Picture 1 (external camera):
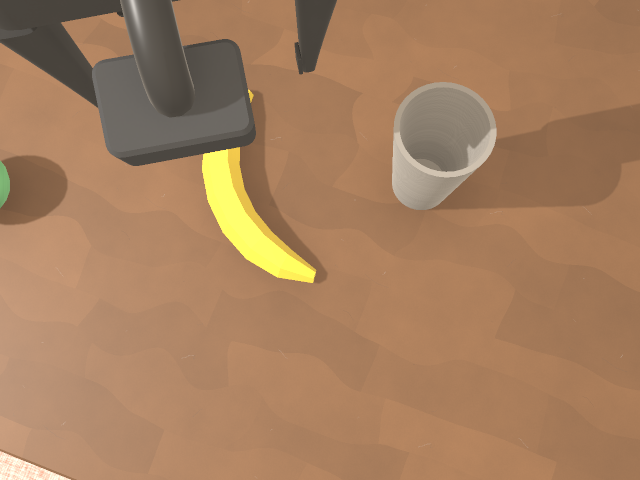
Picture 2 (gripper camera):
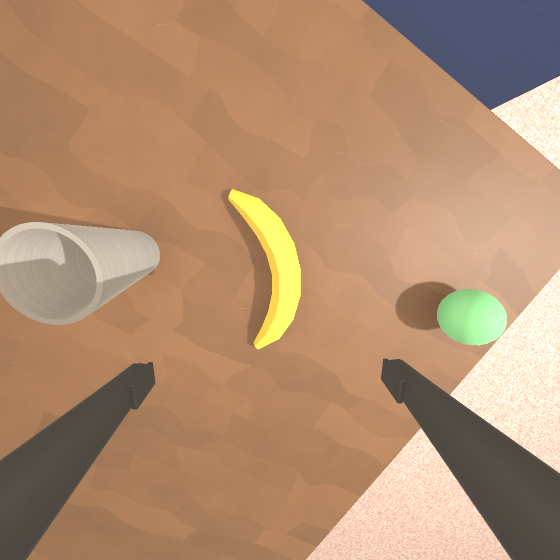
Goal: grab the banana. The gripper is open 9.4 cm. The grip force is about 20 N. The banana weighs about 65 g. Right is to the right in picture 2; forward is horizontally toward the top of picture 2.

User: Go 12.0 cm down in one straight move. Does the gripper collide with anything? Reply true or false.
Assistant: false
